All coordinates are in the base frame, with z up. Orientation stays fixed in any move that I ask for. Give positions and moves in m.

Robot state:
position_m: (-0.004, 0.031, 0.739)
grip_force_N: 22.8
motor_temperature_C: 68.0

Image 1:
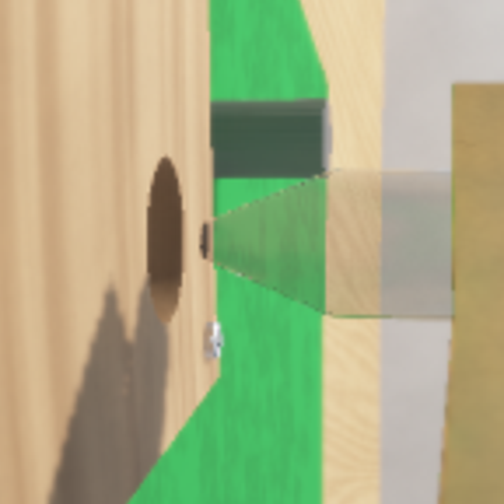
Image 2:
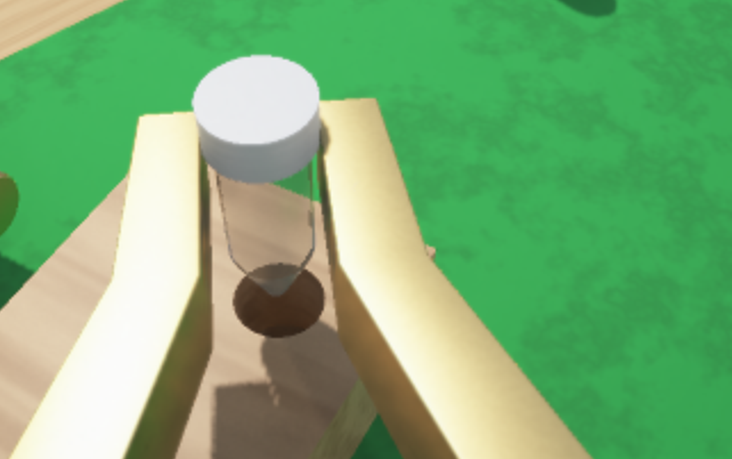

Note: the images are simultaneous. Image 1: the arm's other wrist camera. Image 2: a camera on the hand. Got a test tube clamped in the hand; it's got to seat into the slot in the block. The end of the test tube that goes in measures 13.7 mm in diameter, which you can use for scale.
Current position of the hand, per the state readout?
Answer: (-0.004, 0.031, 0.739)
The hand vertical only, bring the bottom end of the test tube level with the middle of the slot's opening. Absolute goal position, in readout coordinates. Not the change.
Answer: (-0.004, 0.031, 0.735)
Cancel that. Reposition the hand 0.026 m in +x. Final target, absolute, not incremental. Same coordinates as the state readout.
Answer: (0.022, 0.031, 0.739)
